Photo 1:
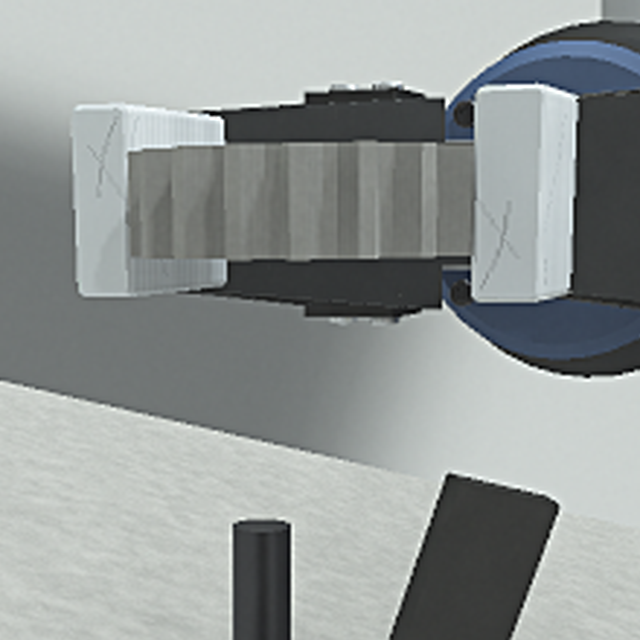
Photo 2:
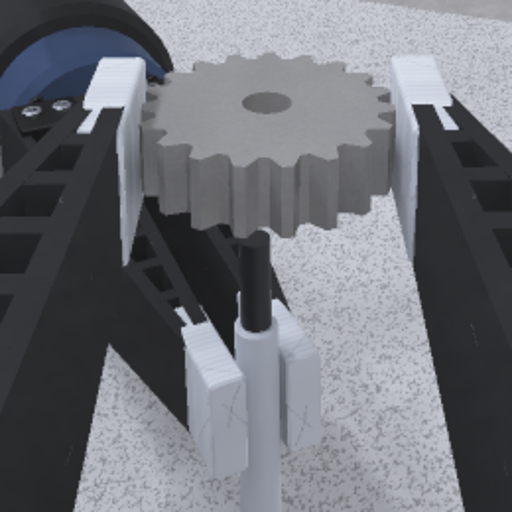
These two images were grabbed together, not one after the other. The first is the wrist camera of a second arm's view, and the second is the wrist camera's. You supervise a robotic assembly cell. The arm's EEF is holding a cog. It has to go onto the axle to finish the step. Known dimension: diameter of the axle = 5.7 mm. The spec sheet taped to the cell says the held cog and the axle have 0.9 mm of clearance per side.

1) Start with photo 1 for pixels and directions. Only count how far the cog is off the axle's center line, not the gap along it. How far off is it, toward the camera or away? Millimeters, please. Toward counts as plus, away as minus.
-20 mm
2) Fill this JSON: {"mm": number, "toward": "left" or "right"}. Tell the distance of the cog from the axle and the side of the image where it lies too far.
{"mm": 5, "toward": "right"}
